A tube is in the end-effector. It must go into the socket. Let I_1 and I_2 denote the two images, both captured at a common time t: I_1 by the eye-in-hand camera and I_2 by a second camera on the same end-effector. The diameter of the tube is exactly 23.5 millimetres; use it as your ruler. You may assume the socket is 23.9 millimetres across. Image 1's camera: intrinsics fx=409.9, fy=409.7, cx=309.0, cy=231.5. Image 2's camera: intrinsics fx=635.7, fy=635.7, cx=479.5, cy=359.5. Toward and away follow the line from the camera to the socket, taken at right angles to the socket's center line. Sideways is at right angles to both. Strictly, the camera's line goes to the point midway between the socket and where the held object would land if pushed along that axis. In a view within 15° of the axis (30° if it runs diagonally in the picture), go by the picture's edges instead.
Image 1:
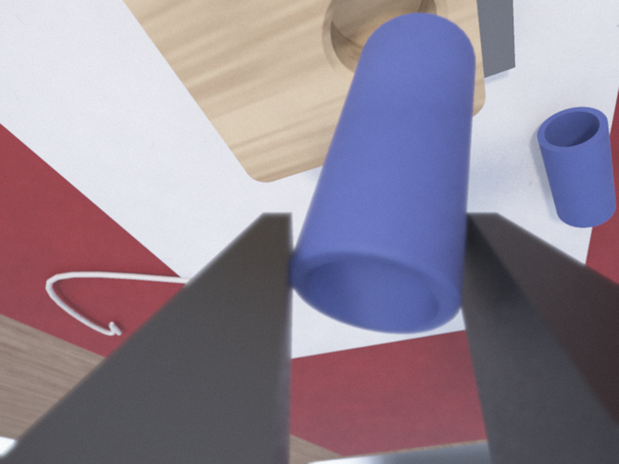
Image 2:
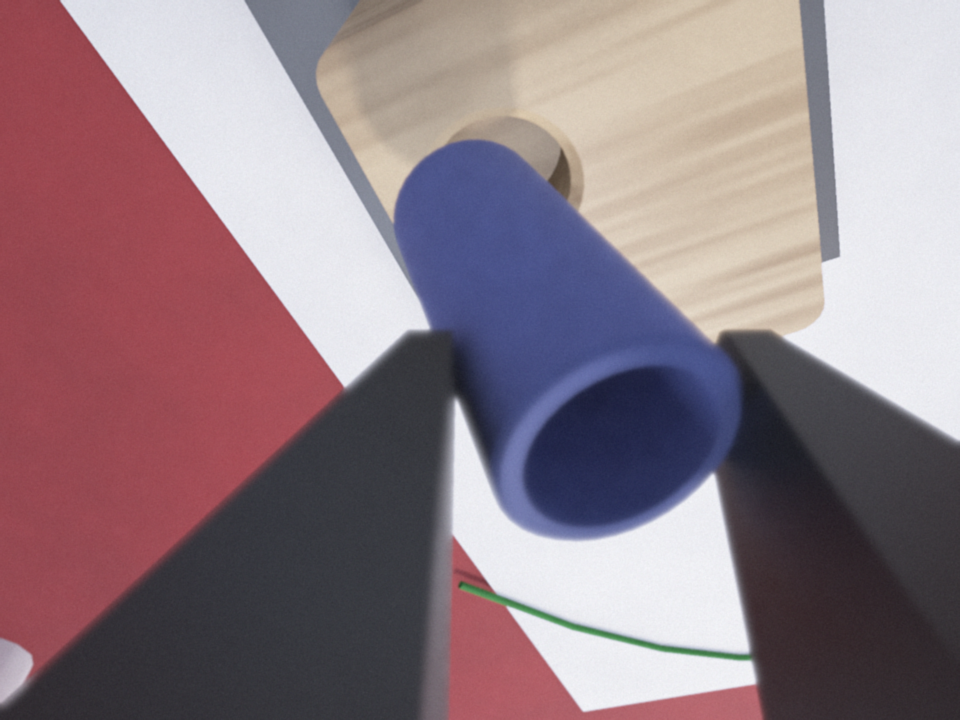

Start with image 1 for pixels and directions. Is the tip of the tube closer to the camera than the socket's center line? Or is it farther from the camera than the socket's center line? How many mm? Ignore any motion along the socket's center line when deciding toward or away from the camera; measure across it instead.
farther, 4 mm

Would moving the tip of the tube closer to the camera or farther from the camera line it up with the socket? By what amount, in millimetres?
closer, 4 mm

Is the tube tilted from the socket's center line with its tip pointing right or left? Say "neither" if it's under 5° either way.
right
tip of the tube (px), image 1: (415, 70)
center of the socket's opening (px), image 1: (383, 33)
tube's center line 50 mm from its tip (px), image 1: (373, 276)
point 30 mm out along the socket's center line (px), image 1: (403, 111)
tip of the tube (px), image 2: (469, 217)
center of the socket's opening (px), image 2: (501, 191)
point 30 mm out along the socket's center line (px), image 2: (507, 290)
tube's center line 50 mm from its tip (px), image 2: (606, 426)
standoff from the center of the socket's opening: 13 mm
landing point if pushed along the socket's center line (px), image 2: (470, 182)
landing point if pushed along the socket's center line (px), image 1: (405, 41)

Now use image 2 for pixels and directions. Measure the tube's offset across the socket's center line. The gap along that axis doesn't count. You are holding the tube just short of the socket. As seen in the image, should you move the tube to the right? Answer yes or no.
Yes

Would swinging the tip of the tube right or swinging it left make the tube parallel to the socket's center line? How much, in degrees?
right, 15°

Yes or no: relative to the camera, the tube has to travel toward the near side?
No

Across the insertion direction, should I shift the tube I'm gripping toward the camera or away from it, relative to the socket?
I should shift it away from the camera.
